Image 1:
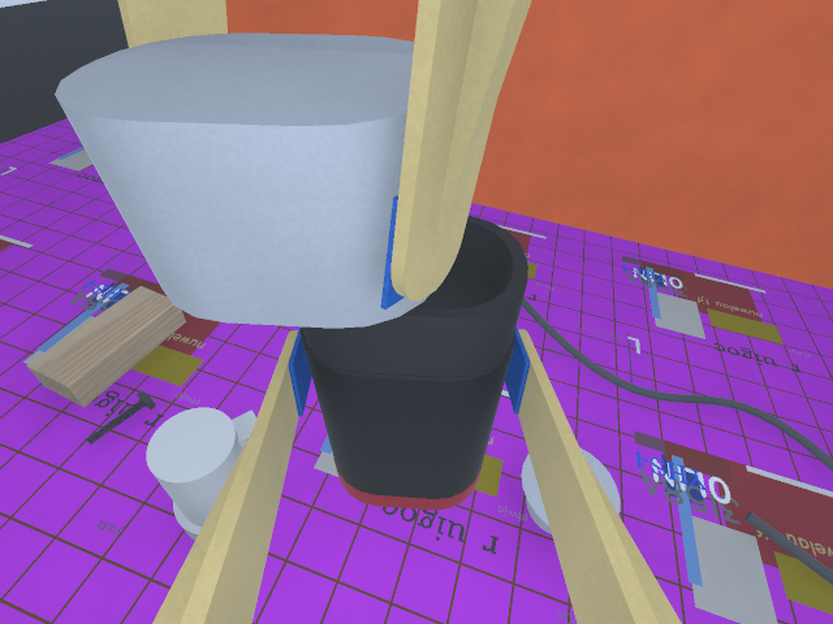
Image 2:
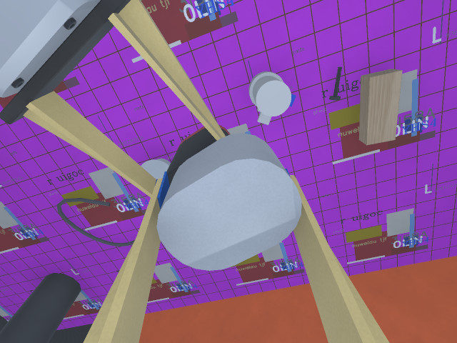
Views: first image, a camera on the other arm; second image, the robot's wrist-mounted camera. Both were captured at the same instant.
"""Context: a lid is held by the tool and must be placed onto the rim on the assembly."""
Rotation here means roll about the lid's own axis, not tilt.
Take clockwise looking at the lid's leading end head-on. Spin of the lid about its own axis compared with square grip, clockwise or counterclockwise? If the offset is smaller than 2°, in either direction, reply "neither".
Clockwise
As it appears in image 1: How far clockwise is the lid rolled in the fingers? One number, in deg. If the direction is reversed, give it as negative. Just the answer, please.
-32
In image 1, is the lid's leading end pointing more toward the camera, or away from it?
Away
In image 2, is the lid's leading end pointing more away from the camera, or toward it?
Away
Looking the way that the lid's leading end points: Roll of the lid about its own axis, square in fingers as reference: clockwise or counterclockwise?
Counterclockwise
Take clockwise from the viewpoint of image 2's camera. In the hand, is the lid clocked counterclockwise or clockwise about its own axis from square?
Counterclockwise
